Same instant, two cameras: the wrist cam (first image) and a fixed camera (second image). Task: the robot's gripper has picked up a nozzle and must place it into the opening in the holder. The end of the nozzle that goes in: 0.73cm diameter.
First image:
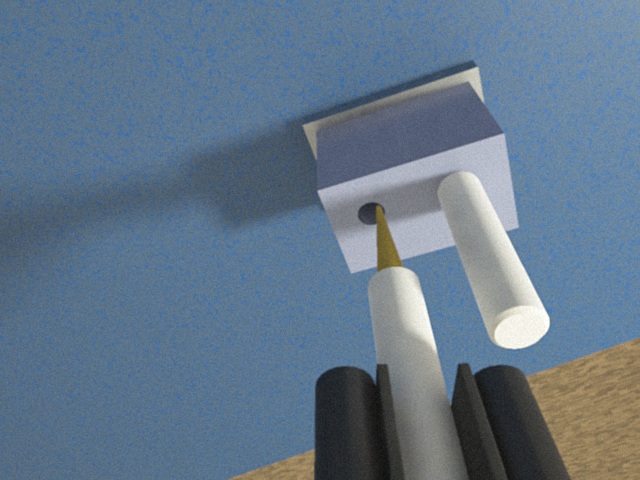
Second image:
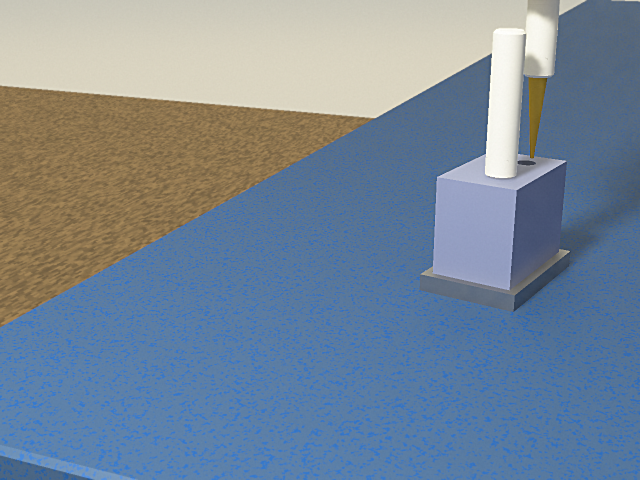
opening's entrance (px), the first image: (371, 213)
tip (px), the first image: (378, 207)
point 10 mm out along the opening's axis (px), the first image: (374, 233)
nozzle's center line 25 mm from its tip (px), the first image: (389, 263)
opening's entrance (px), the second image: (526, 162)
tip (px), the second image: (531, 157)
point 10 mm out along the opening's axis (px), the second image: (527, 138)
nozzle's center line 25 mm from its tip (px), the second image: (536, 95)
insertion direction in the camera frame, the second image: [0.00, 0.95, 0.32]
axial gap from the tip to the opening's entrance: 3.1 mm
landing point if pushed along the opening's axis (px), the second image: (531, 165)
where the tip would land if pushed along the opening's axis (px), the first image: (377, 202)
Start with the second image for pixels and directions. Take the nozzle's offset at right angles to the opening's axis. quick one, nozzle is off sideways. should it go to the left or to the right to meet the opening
to the left
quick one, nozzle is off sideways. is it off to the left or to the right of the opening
to the right
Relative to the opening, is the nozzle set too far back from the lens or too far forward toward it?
Too far forward toward the lens, 3.8 mm.
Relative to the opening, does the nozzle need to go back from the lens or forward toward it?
Back from the lens, 3.8 mm.
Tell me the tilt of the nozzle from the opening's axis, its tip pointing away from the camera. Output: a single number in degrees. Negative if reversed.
0.0
